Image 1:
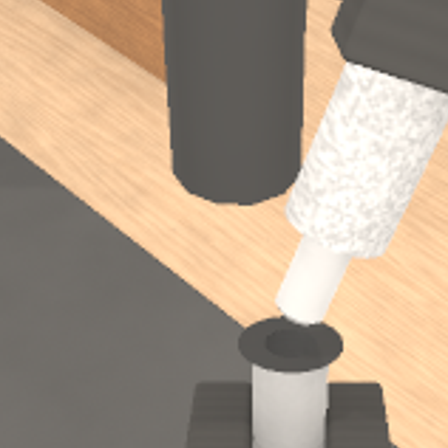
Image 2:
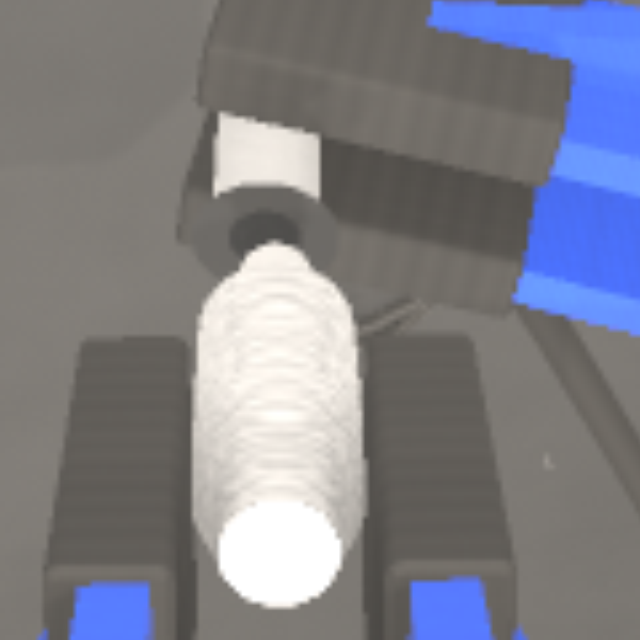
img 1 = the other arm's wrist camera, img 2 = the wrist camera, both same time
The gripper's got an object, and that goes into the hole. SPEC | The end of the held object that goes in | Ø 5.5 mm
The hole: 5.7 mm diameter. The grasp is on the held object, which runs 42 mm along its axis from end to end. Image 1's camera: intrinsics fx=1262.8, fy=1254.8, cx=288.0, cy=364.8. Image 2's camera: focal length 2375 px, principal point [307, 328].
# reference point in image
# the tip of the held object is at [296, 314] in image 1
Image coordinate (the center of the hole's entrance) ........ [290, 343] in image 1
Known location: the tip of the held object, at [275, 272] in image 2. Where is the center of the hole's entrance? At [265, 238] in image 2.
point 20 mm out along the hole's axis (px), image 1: [294, 176]
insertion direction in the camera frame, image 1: [-0.02, 0.83, 0.56]
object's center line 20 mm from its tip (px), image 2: [277, 390]
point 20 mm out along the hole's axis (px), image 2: [258, 428]
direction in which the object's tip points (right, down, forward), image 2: [-0.02, -0.42, 0.91]
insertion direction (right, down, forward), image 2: [0.01, -0.71, 0.70]
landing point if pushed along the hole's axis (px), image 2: [276, 234]
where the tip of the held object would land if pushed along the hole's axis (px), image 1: [296, 347]
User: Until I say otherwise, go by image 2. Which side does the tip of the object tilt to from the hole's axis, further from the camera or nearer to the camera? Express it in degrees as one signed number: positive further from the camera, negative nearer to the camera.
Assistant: +20
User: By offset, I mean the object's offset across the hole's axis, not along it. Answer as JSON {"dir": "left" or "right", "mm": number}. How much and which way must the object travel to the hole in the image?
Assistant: {"dir": "left", "mm": 0.9}
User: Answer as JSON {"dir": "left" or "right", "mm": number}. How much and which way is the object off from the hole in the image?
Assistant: {"dir": "right", "mm": 0.9}
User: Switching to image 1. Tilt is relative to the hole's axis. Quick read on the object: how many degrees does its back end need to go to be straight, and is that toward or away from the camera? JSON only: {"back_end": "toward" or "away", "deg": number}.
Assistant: {"back_end": "toward", "deg": 2}
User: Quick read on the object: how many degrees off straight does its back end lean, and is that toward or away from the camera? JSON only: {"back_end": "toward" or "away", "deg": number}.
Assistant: {"back_end": "away", "deg": 2}
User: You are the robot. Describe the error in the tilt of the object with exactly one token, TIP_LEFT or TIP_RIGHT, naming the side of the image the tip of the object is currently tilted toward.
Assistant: TIP_LEFT
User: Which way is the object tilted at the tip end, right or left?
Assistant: Left
